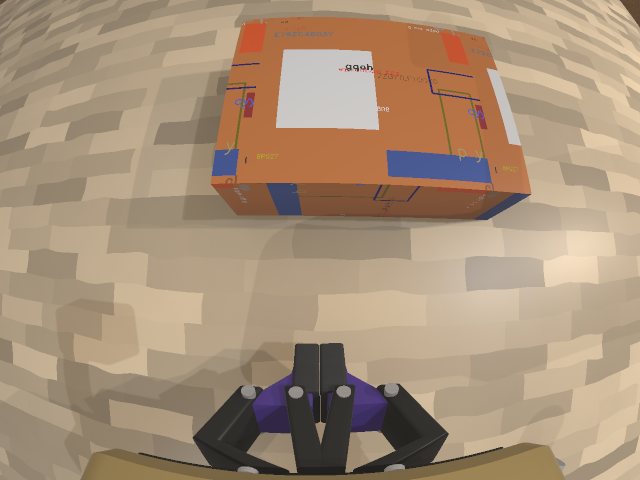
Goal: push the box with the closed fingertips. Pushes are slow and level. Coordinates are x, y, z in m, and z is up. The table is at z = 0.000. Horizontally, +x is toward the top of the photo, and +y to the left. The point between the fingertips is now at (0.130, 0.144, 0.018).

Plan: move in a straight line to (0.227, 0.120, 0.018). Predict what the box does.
It slides along with almost no turn.
